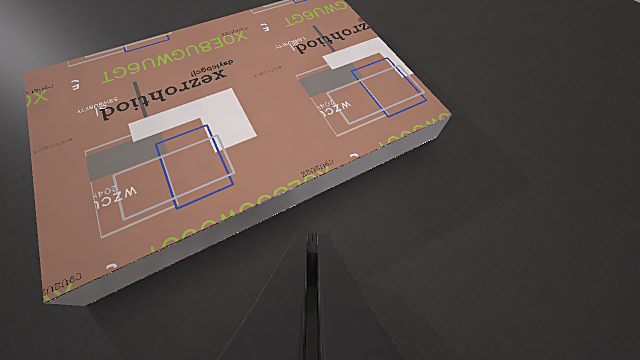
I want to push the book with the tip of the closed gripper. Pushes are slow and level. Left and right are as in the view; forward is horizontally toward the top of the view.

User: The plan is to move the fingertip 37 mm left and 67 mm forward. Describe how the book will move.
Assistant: It slides along with almost no turn.
